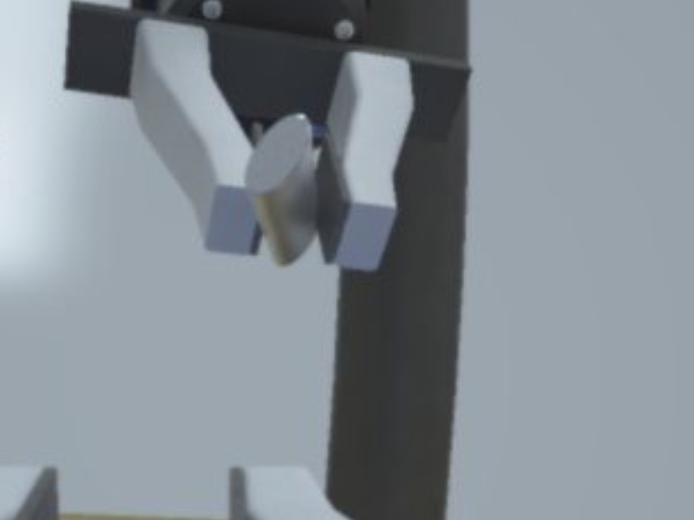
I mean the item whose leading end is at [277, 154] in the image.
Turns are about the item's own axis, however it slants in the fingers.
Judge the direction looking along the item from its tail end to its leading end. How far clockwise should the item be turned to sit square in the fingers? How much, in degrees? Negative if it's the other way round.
31

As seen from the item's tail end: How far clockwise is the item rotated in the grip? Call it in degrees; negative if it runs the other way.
-31

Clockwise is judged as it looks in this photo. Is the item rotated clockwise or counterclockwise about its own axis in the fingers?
clockwise
